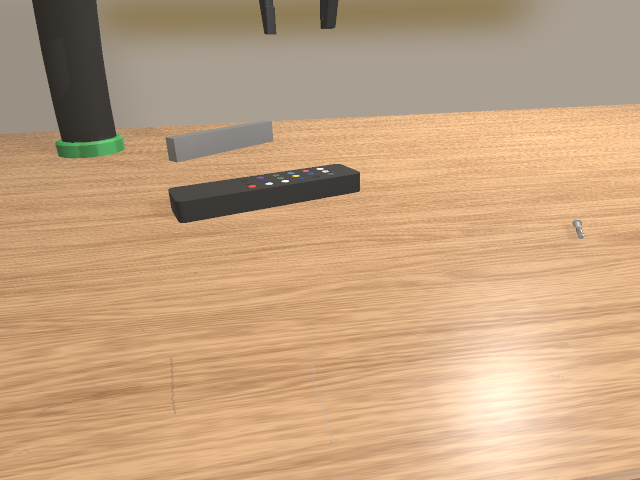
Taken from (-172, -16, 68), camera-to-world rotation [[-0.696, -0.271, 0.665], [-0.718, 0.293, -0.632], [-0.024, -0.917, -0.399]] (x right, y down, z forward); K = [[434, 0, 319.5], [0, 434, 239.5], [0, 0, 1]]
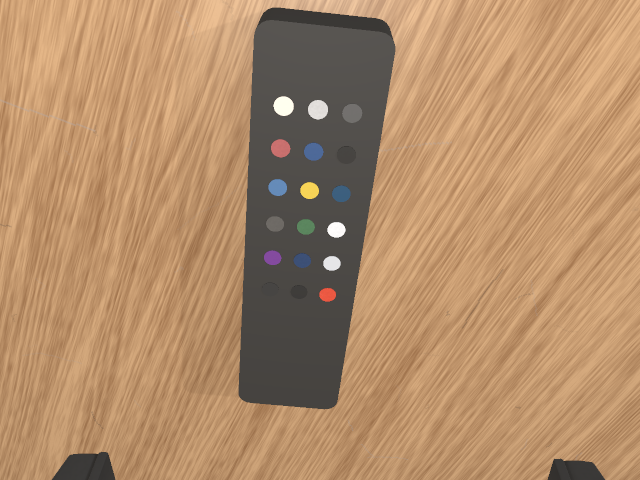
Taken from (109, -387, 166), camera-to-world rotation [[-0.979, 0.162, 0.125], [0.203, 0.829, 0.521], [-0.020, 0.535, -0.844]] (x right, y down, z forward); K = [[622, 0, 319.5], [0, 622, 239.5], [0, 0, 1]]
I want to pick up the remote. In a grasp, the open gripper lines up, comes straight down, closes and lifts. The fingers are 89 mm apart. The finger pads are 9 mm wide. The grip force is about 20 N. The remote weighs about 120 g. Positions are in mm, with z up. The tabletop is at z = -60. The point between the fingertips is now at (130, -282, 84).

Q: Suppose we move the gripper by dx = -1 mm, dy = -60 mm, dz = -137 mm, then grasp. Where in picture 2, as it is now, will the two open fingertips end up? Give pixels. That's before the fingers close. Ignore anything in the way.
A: (170, 15) and (432, 15)

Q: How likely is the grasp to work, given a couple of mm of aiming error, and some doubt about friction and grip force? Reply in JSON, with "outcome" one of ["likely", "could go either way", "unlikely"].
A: {"outcome": "could go either way"}

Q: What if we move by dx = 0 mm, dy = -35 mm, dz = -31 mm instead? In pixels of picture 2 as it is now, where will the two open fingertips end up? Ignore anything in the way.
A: (95, 243) and (504, 246)

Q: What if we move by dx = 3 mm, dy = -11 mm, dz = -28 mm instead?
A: (117, 336) and (498, 340)

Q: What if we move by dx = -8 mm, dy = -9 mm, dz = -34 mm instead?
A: (172, 318) and (540, 322)
